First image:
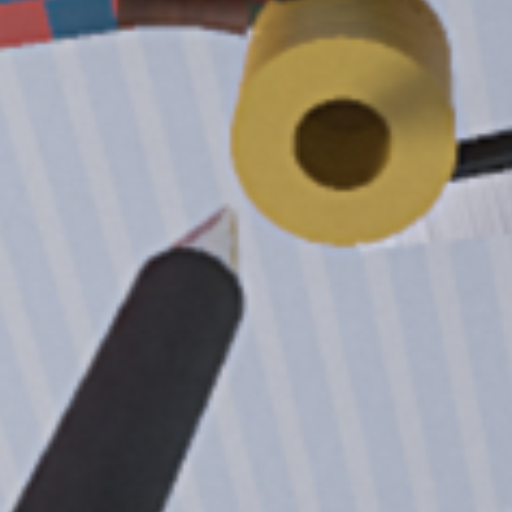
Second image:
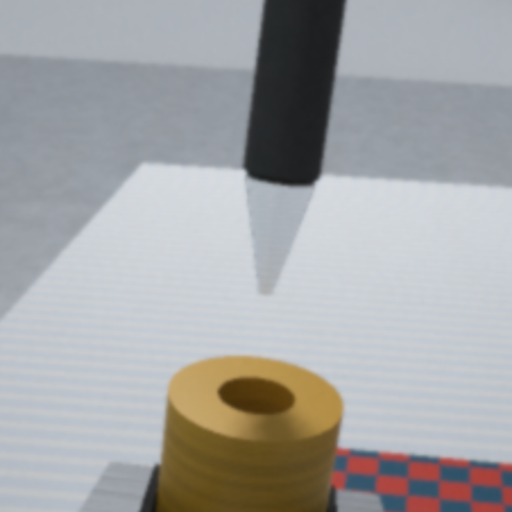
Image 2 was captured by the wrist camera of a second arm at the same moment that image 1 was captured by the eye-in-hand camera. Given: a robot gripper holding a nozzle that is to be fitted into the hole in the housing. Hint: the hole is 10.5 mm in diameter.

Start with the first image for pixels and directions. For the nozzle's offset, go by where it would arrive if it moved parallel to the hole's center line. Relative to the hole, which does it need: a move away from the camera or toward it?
toward
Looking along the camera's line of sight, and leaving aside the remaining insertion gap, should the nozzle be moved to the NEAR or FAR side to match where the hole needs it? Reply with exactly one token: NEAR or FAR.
NEAR
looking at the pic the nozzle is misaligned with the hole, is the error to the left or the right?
to the left
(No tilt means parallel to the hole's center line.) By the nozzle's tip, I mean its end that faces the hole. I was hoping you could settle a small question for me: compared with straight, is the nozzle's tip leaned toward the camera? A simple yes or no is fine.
Yes
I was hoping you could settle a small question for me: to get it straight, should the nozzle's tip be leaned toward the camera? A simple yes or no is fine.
No
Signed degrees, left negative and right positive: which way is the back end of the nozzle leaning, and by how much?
-7°
